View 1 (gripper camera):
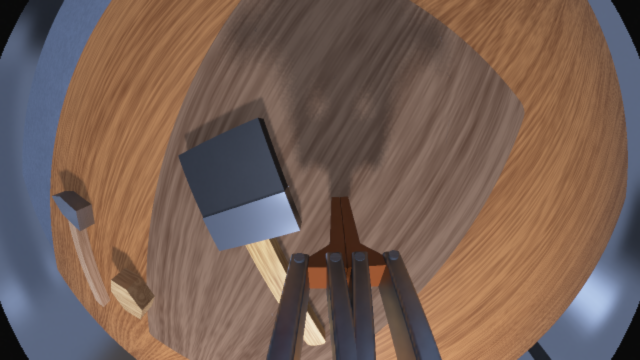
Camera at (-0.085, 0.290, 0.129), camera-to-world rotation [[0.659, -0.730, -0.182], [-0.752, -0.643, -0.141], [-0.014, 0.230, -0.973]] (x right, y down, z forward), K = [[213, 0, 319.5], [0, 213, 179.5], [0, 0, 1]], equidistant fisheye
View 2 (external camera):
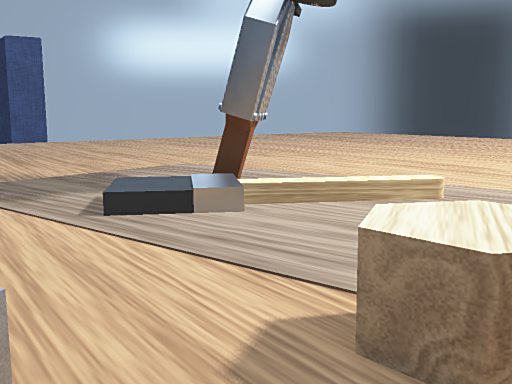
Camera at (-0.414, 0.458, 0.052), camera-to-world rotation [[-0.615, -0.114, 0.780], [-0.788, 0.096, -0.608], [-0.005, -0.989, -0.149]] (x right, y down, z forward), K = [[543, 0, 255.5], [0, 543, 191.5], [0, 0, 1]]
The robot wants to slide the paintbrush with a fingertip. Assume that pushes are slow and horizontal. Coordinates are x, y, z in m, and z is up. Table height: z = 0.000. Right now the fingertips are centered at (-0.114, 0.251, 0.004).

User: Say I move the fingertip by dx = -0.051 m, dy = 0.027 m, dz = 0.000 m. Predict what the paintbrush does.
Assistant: It slides along with almost no turn.

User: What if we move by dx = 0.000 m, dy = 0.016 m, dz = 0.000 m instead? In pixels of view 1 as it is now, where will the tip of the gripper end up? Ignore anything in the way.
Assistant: (319, 191)

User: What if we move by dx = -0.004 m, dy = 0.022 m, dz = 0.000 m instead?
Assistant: (307, 190)
